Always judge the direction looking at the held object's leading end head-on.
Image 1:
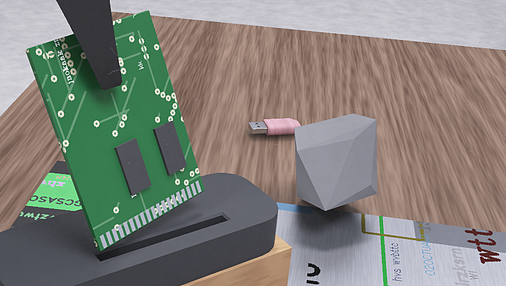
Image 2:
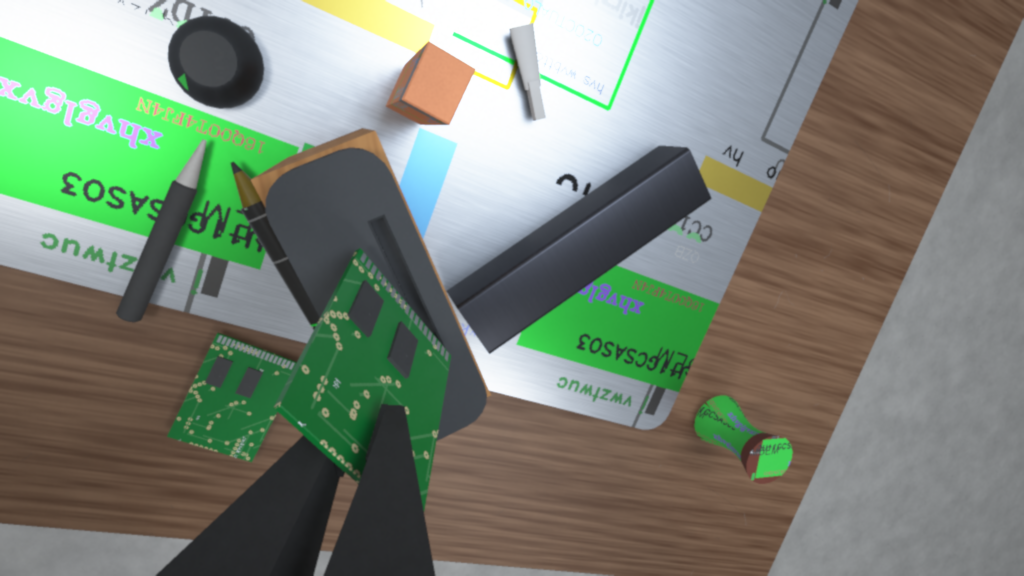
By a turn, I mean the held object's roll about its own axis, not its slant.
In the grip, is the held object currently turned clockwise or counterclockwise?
clockwise

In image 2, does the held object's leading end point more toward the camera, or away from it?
away

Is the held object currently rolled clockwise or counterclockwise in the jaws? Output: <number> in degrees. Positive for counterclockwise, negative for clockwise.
-32
